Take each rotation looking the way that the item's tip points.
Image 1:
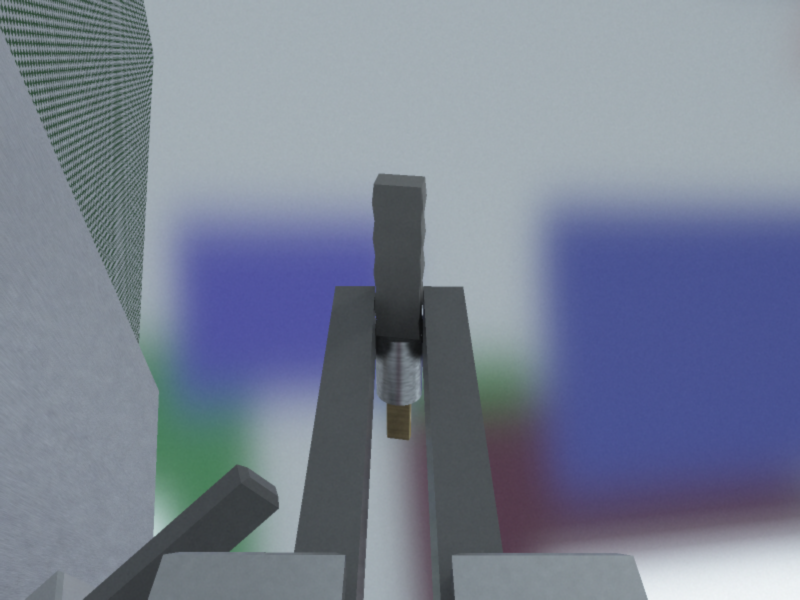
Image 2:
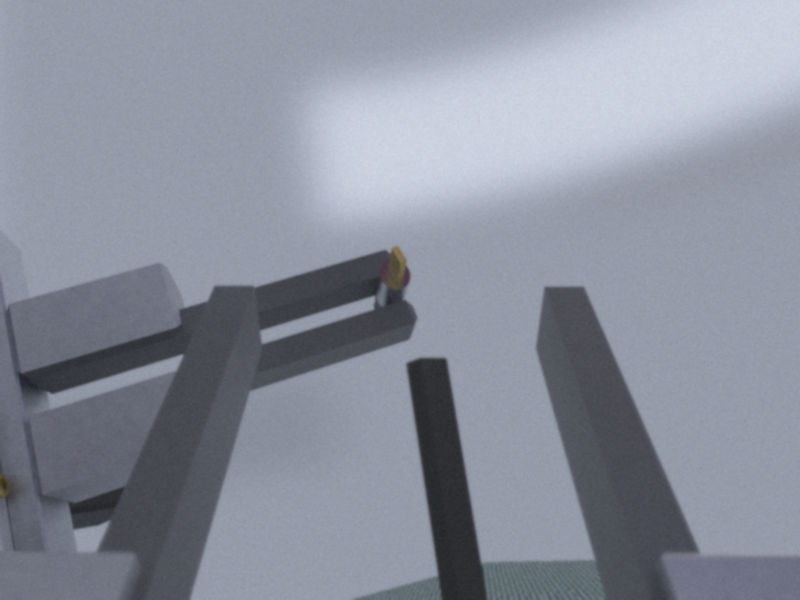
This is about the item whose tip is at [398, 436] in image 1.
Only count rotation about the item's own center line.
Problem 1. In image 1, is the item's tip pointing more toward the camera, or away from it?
away
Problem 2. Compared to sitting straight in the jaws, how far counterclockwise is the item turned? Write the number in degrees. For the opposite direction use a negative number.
-9
